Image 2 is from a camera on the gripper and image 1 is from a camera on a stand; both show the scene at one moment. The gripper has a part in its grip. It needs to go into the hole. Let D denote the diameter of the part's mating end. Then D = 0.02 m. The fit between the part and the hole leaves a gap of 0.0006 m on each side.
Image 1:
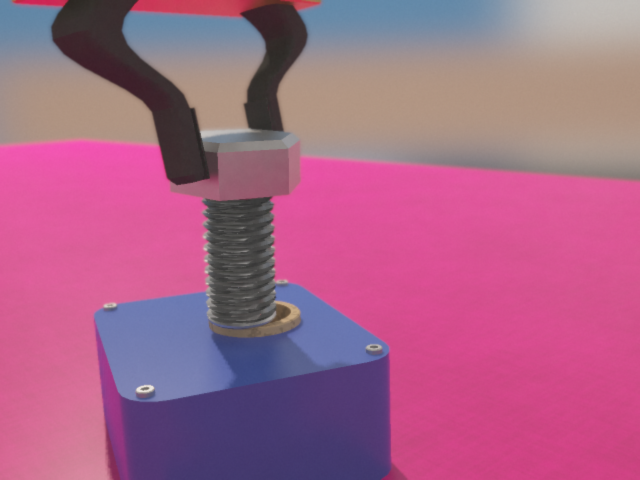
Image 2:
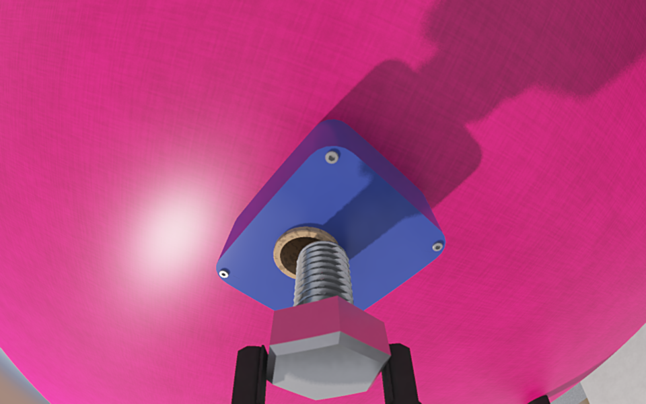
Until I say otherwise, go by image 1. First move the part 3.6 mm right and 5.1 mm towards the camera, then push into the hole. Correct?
Not yet. That move goes the wrong way. Tilt the part's back end 3° away from the camera, pivoting on its tip. Shift the part 3.6 mm right and 5.1 mm away from the camera. Then guide it straight in.
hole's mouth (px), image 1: (254, 313)
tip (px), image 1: (242, 317)
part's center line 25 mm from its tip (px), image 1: (239, 230)
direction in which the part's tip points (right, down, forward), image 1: [0.00, 0.97, 0.26]
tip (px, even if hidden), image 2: (322, 260)
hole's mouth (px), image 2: (306, 258)
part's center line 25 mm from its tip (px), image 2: (323, 307)
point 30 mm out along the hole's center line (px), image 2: (301, 319)
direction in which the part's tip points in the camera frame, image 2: [-0.03, -0.46, 0.89]
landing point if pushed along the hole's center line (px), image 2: (322, 258)
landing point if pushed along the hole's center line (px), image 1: (242, 319)
